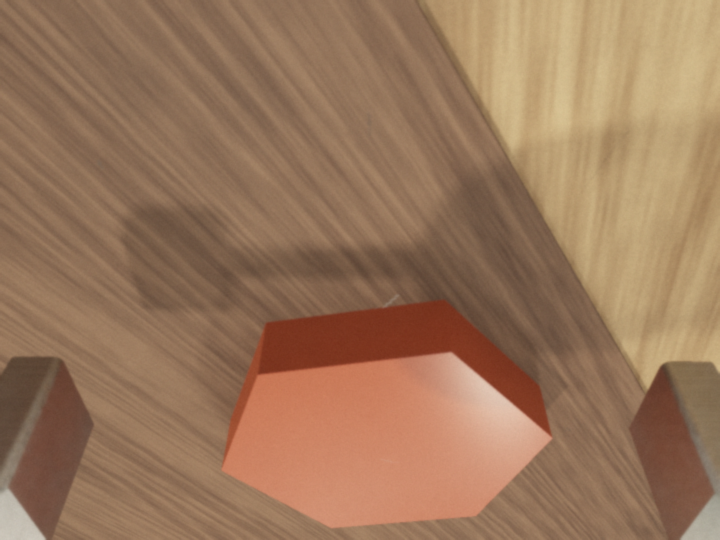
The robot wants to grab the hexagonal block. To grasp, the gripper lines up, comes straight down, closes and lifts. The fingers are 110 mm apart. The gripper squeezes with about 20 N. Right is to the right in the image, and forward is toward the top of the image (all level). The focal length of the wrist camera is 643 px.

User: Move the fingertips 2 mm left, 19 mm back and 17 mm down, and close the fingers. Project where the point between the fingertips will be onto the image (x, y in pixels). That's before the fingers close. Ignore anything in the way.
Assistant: (353, 383)

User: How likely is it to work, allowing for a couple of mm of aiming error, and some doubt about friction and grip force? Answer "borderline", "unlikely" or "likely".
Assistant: borderline

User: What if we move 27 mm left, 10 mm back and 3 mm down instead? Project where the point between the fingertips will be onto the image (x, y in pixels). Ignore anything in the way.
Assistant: (230, 413)

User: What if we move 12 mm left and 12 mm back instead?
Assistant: (304, 430)

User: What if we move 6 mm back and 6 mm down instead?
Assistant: (361, 392)

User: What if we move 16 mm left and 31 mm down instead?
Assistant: (293, 285)

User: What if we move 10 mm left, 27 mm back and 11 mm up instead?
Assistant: (313, 517)

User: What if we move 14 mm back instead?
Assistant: (361, 436)
